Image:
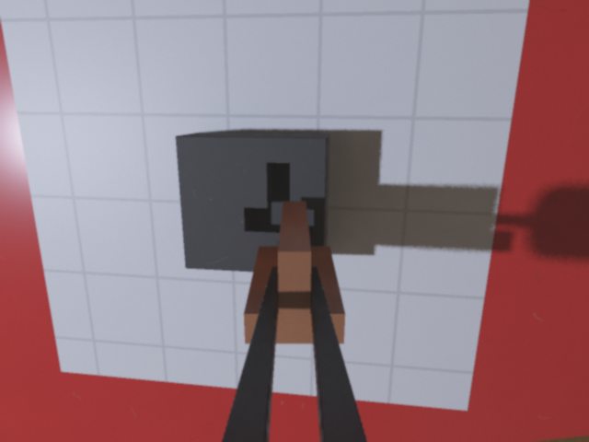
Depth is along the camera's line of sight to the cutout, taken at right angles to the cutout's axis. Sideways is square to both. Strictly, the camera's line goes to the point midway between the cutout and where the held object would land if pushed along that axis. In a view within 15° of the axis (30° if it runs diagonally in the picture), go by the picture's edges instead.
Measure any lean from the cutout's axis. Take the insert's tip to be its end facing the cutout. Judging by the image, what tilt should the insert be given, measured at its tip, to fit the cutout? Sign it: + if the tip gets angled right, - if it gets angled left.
8°

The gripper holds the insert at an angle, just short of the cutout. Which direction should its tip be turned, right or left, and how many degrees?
Right, 8 degrees

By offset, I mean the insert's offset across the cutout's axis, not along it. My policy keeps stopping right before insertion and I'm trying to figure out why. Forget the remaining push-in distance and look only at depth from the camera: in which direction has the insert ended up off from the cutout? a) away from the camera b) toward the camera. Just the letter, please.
a

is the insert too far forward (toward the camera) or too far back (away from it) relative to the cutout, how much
too far back, 11 mm

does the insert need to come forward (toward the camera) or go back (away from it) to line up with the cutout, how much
forward, 11 mm

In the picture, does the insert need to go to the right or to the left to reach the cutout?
It needs to go to the left.

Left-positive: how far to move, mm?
18 mm

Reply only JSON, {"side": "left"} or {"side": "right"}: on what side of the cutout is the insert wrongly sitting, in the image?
{"side": "right"}
